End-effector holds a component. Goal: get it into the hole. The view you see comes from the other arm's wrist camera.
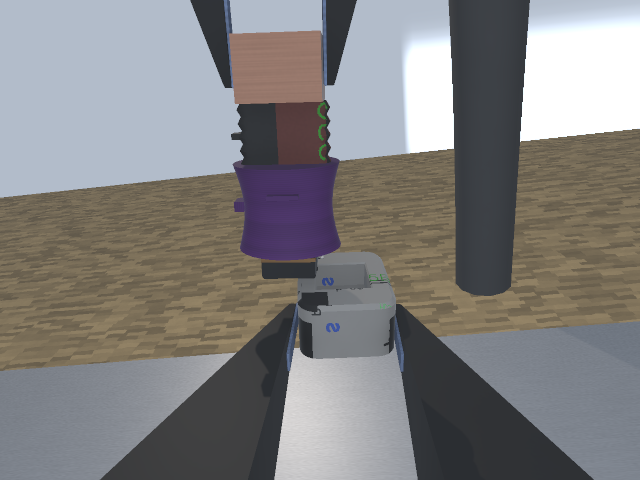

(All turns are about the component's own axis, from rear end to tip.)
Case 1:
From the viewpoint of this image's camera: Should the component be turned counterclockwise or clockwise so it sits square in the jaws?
Counterclockwise
